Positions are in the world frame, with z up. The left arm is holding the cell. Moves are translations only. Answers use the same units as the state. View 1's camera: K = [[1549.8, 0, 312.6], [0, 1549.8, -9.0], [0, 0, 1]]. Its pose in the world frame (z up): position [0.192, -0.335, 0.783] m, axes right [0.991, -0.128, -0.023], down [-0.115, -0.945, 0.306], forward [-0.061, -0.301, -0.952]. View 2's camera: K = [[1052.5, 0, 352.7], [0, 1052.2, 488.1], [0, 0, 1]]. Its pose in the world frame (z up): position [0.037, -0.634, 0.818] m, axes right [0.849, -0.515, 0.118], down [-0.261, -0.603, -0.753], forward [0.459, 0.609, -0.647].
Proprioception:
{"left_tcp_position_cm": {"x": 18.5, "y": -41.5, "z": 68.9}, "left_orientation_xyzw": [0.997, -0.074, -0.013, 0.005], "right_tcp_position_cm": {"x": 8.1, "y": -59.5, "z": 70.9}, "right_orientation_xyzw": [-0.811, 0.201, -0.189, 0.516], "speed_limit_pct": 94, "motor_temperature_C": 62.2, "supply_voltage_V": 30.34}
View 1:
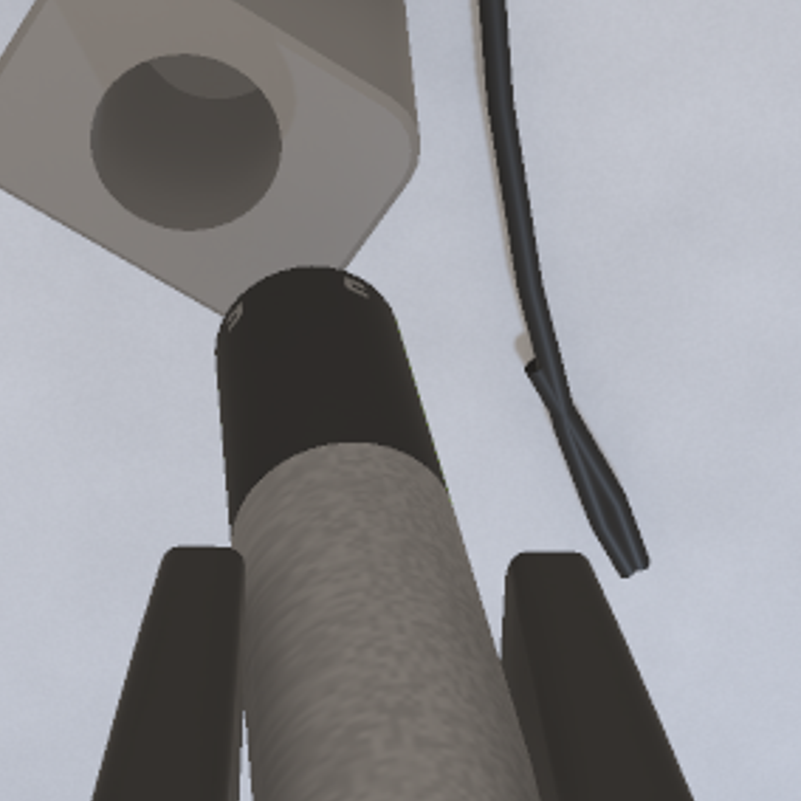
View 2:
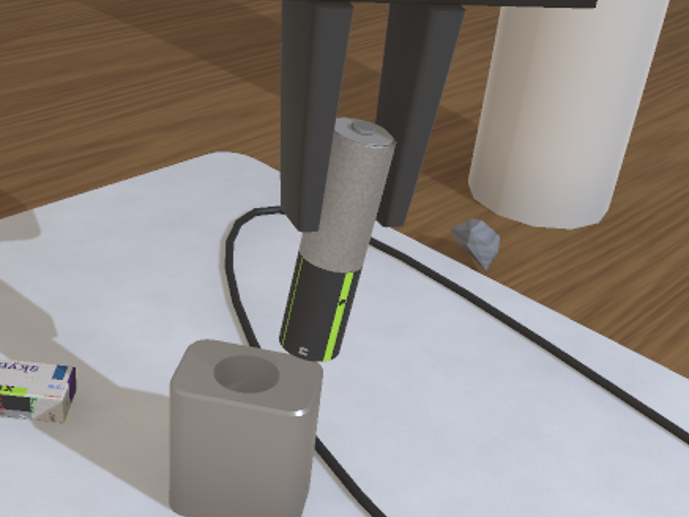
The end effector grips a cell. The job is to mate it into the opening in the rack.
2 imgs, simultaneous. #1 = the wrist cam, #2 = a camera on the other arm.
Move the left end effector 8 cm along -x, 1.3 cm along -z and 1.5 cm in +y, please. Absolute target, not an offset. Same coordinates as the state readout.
{"x": 10.5, "y": -40.0, "z": 67.6}
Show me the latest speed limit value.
94%
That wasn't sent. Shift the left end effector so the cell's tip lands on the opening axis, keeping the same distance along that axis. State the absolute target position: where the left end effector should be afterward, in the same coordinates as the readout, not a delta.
{"x": 17.4, "y": -39.9, "z": 68.9}
